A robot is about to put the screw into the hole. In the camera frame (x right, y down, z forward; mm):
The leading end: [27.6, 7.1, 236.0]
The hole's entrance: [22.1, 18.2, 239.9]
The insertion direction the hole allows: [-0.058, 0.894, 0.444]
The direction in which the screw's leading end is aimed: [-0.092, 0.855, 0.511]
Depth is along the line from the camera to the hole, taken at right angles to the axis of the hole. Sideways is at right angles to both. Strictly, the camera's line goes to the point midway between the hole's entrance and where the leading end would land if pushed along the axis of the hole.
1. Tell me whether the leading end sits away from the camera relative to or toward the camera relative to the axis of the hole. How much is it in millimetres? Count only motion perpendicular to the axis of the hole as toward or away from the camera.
Away, 2.1 mm
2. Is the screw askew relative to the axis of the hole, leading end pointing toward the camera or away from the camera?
Away
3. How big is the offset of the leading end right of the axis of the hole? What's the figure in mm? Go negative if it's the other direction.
4.6
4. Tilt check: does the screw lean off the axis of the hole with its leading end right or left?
Left
